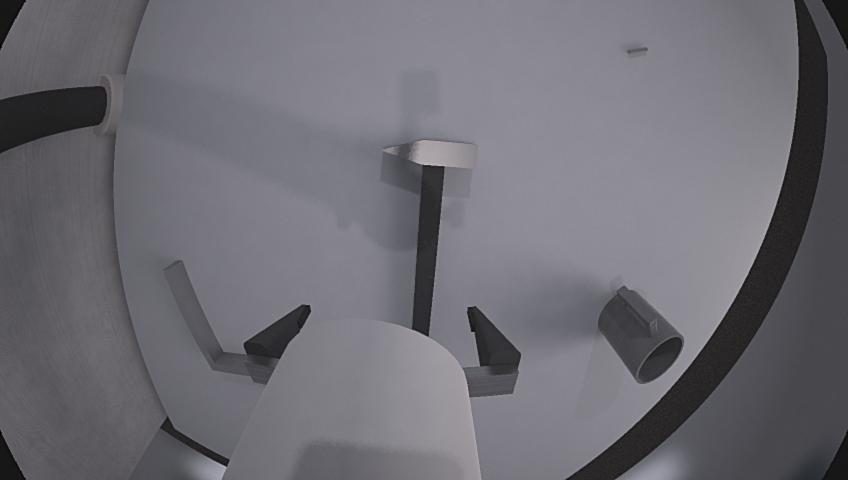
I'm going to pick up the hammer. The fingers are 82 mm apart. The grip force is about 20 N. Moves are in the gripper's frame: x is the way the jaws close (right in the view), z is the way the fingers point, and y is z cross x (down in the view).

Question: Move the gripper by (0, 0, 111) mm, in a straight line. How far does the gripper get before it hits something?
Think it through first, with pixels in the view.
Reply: Path of the gripper's tip: (386, 310) to (401, 235)
Height above the table: 135 mm to 24 mm
Nothing is in the way.
Answer: All the way

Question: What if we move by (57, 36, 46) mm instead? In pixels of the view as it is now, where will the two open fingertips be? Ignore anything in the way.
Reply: (419, 315) and (530, 311)

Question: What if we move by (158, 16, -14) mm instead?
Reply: (599, 337) and (686, 318)

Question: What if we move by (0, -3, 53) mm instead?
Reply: (336, 260) and (456, 260)

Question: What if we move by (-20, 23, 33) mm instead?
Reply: (305, 306) and (426, 309)
